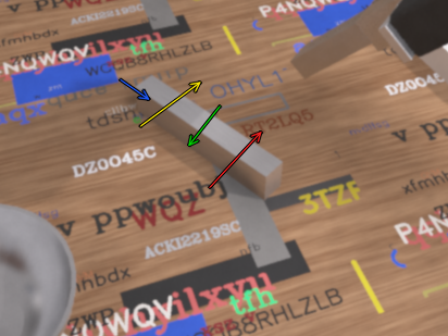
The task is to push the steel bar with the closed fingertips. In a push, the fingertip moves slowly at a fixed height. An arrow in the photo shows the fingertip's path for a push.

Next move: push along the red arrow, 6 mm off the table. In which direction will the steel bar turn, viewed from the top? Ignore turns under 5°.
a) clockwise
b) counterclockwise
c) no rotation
b
